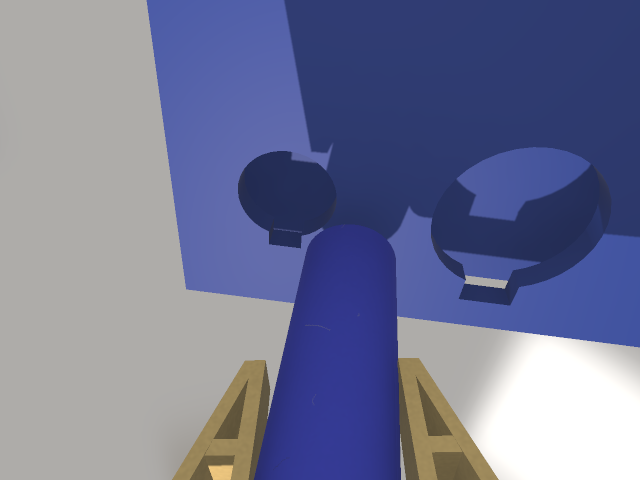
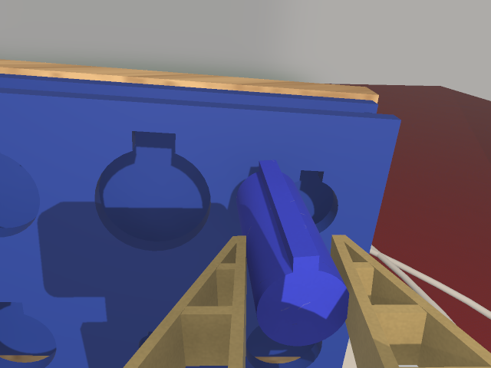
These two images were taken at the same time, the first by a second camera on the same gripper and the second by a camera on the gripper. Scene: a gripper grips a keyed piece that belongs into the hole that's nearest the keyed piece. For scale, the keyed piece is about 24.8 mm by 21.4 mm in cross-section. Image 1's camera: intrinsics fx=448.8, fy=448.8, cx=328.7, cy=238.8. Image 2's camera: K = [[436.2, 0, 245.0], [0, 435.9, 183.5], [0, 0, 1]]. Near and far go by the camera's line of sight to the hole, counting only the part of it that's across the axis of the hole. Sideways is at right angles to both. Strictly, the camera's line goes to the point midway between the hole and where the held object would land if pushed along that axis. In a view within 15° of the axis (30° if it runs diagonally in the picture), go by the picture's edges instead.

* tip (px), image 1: x=350, y=261
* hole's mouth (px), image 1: x=287, y=196
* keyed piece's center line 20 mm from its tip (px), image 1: x=343, y=324
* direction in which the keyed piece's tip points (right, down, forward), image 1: [0.10, -0.60, 0.79]
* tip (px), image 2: x=267, y=198
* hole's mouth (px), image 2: x=306, y=209
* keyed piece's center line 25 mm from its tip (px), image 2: x=279, y=236
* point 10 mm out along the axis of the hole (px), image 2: x=312, y=222
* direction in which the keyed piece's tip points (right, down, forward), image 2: [-0.10, -0.41, 0.91]
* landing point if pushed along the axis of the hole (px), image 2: x=263, y=185
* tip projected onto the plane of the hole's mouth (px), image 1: x=352, y=234
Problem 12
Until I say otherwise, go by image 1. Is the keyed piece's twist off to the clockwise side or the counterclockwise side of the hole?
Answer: counterclockwise
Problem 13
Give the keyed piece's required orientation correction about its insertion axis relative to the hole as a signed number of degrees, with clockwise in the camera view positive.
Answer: 6°
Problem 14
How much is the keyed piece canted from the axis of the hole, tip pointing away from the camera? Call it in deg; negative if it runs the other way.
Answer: 0
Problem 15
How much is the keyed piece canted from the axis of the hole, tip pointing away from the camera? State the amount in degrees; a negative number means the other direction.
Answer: 0
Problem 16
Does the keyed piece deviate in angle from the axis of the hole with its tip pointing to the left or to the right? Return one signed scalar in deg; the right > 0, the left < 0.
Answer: 1
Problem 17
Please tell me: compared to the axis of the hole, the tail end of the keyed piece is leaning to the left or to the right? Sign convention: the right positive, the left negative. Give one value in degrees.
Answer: -1
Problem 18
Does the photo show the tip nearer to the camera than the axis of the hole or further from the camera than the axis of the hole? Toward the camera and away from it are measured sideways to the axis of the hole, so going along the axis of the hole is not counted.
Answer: further
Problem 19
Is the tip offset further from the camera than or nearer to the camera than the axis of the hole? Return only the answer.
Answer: further
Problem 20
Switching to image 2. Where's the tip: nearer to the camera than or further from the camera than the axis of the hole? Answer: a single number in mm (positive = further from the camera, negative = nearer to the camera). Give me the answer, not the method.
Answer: -15.3
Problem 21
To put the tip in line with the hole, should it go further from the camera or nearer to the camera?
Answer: further
